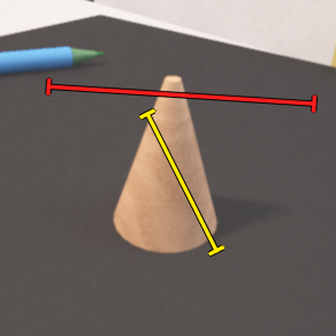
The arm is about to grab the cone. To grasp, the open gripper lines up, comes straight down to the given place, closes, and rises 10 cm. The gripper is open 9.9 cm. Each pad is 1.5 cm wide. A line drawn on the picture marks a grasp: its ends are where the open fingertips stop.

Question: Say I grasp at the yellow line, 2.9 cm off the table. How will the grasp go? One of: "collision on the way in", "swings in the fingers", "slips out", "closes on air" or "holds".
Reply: holds
